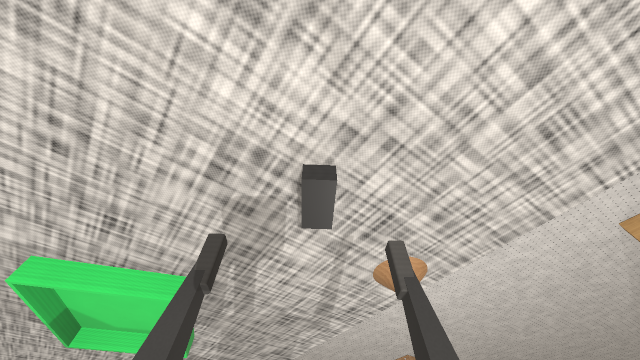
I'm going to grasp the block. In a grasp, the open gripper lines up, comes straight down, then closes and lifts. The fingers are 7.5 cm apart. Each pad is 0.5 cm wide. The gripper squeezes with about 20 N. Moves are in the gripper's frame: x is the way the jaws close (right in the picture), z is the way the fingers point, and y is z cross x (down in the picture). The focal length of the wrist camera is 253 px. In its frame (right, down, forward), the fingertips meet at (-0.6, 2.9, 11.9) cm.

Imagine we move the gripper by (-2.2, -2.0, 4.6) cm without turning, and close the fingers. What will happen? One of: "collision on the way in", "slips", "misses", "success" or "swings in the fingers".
misses

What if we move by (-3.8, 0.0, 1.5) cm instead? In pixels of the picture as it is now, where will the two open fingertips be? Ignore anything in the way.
(159, 211) and (307, 217)

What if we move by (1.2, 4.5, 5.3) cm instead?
(273, 220) and (373, 225)
